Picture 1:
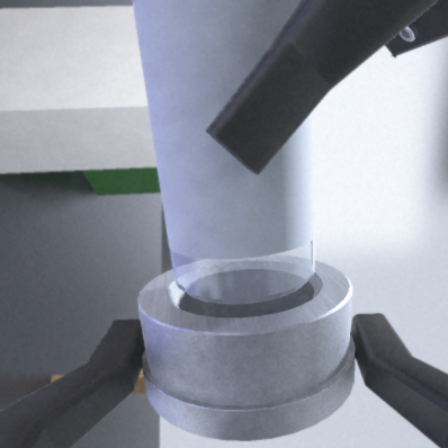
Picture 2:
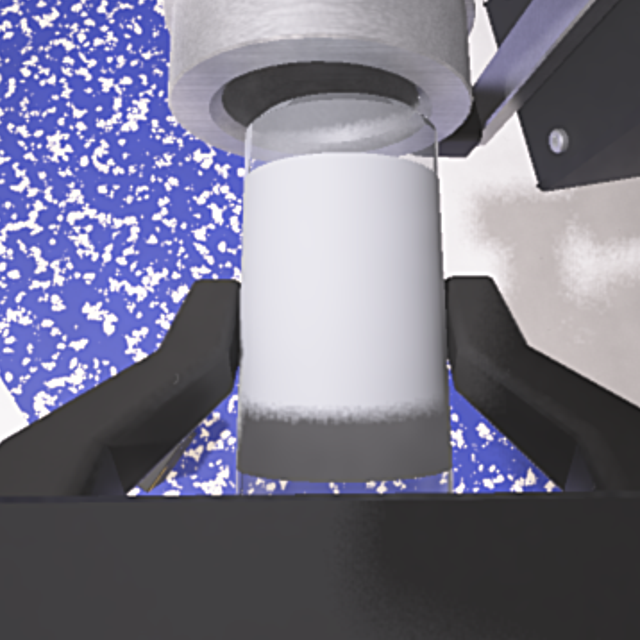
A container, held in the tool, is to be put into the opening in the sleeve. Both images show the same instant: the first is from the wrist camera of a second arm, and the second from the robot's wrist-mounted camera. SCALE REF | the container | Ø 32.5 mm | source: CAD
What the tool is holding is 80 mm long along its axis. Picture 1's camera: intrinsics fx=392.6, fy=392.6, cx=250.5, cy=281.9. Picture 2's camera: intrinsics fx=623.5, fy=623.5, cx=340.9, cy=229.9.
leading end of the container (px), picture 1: (245, 279)
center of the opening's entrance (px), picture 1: (244, 283)
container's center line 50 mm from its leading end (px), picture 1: (224, 35)
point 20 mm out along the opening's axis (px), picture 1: (238, 202)
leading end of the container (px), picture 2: (341, 129)
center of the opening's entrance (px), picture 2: (321, 116)
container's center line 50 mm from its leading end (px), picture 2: (344, 433)
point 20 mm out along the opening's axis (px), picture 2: (321, 228)
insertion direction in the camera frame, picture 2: [-0.01, -0.97, 0.24]
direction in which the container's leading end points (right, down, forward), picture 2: [-0.01, -0.97, 0.23]
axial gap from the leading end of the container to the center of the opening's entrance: 0.23 cm
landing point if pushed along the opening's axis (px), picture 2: (341, 116)
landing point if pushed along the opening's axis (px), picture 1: (245, 288)

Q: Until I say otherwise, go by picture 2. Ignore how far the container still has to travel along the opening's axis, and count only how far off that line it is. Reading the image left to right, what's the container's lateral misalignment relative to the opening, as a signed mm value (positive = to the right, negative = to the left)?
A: +3.4 mm

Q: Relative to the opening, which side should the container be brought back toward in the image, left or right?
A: Left

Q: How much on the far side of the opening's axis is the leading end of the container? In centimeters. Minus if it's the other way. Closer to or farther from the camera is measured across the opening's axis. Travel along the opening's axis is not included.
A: 0.01

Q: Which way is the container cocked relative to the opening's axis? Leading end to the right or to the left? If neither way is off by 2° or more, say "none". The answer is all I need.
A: none

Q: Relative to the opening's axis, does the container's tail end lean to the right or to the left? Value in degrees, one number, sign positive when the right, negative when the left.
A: 0

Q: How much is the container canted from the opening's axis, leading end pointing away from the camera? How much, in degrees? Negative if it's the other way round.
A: -1

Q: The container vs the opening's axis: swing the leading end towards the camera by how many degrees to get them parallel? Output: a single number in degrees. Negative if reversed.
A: -1

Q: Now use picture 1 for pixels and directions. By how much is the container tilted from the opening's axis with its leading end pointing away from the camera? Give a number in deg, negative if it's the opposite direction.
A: 0

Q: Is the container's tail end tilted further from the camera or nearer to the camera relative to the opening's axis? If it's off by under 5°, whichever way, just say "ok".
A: ok

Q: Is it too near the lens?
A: Yes

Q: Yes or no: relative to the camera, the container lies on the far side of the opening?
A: No
